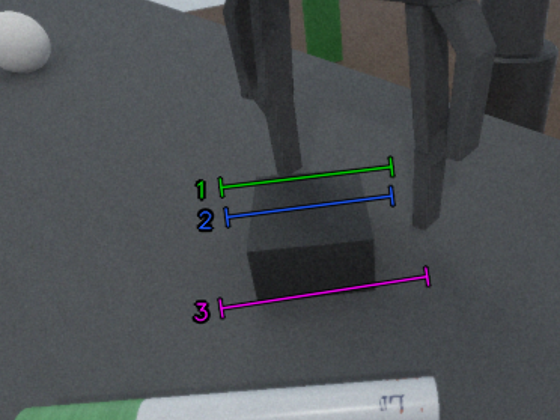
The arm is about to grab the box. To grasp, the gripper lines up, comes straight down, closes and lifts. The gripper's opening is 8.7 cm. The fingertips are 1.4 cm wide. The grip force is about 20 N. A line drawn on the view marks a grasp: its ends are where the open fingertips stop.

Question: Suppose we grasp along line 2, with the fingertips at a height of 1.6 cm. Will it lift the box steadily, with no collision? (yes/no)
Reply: yes
